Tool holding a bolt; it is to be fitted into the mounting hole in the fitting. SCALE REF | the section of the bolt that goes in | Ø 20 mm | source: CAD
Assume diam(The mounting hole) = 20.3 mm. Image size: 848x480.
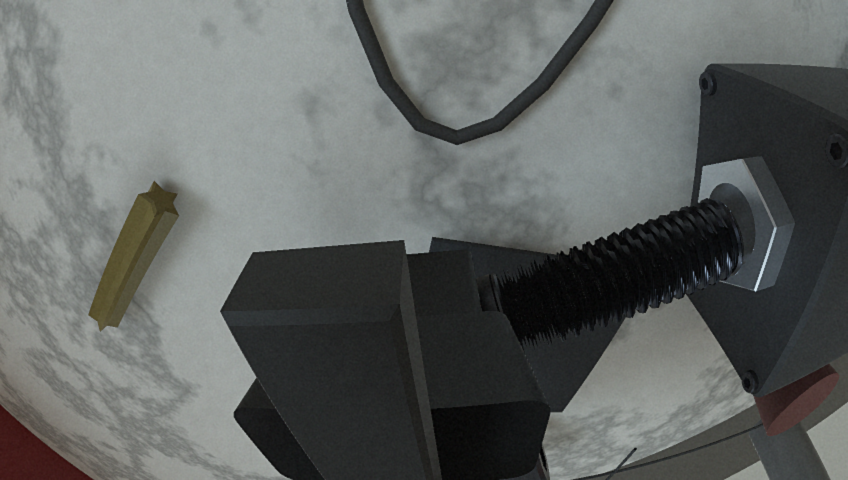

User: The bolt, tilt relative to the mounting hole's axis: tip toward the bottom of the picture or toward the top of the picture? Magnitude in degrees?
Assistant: up, 8°
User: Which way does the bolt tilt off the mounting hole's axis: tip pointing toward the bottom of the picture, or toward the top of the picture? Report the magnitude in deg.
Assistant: up, 8°
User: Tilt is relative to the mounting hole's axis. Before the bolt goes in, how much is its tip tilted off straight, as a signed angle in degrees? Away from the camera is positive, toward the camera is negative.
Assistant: -6°
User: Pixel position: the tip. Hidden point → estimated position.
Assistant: (722, 236)
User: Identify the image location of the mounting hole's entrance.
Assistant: (729, 225)
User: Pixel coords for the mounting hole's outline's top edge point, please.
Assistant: (720, 183)
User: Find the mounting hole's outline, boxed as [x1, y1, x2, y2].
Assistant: [706, 182, 755, 266]
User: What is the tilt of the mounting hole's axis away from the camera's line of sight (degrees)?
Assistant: 53°
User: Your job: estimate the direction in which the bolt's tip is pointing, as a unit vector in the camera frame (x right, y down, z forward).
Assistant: [0.93, -0.31, -0.18]
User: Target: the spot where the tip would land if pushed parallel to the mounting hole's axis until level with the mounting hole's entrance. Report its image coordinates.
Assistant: (730, 234)
